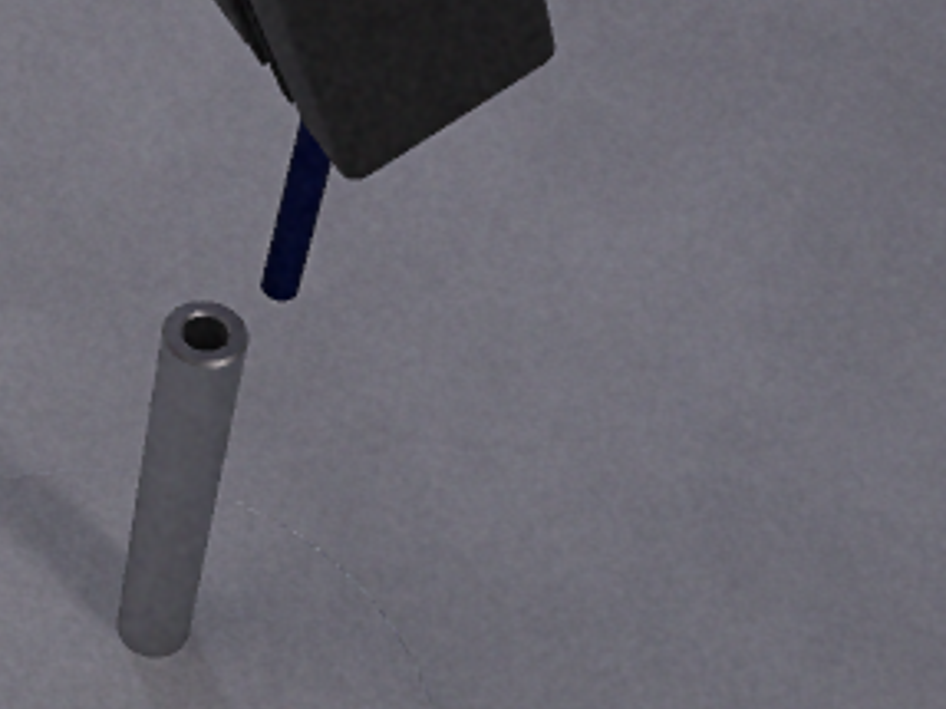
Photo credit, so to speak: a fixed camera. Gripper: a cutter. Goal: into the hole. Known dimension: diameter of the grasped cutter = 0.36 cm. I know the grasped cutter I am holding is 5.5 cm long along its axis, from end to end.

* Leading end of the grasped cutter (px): (278, 289)
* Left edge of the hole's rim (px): (183, 327)
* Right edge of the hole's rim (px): (228, 335)
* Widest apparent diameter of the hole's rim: 46 px
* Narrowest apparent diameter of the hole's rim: 35 px
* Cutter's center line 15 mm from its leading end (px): (307, 175)
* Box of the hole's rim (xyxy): [182, 313, 228, 349]
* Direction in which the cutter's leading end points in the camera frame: [-0.05, 0.59, 0.81]
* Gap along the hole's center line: 2.2 mm
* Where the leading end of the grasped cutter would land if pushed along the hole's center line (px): (275, 305)
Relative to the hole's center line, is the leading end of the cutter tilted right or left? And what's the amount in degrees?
Left, 1°
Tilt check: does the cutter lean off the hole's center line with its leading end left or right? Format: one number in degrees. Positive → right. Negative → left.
-1
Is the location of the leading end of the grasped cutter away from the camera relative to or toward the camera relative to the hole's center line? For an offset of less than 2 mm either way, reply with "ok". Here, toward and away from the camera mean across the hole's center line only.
Away
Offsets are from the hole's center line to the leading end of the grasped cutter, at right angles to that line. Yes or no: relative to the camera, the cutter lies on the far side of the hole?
Yes
